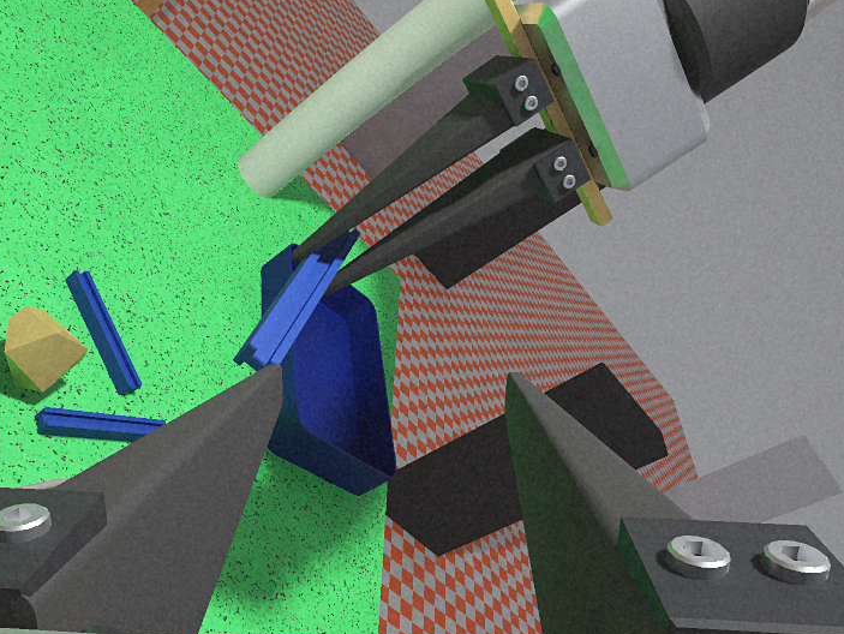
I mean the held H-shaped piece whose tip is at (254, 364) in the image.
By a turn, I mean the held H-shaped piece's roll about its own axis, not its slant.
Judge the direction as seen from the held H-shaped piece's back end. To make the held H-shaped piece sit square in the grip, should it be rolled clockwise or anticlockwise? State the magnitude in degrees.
Anticlockwise, 17°
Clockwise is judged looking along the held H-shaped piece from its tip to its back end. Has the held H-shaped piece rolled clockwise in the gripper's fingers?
No
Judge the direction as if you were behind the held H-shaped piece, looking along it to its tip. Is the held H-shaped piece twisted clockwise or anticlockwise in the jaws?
Clockwise
